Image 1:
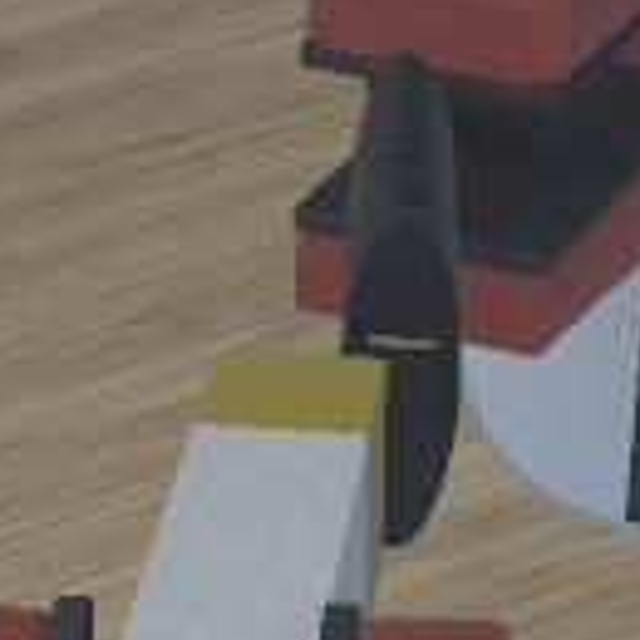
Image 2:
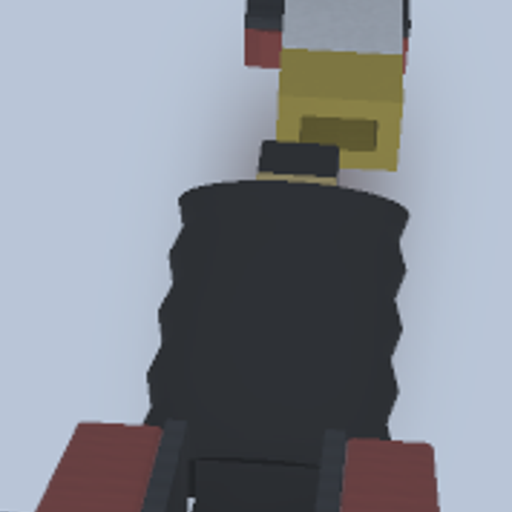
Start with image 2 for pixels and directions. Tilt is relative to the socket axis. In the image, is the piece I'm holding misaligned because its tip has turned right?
Yes
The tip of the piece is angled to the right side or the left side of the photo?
It is angled to the right side.
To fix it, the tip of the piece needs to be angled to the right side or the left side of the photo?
It needs to be angled to the left side.
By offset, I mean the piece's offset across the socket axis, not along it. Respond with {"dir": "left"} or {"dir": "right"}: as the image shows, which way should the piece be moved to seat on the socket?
{"dir": "right"}
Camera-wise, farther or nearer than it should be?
Nearer
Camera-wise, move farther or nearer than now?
Farther
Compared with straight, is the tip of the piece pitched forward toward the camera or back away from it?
The tip is pitched forward toward the camera.
